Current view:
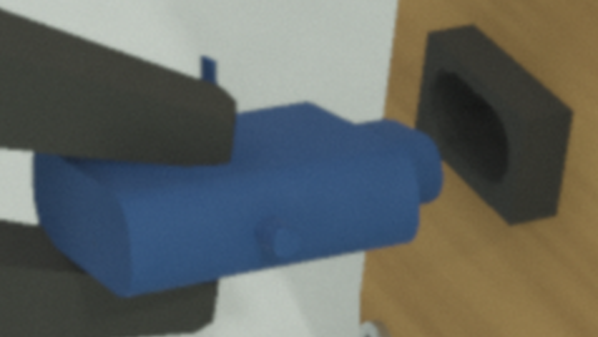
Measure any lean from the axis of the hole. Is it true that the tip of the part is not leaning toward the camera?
No
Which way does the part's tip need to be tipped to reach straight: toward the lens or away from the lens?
Away from the lens, by 2.6°.
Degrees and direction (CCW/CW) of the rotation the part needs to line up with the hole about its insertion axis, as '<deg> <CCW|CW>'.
17.3 CW
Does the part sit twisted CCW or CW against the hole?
It sits twisted 17.3° CCW.
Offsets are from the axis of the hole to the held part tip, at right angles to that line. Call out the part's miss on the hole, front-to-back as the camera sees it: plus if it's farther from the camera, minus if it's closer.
-2.1 mm
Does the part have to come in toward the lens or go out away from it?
out
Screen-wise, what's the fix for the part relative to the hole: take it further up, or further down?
Take it further up on the screen.
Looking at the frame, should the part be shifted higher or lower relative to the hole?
Higher
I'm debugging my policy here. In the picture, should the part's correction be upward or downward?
Upward
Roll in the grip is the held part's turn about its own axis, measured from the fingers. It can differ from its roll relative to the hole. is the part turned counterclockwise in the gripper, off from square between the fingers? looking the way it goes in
yes
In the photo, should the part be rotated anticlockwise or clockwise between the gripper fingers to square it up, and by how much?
It should be rotated 17.3° clockwise between the fingers.
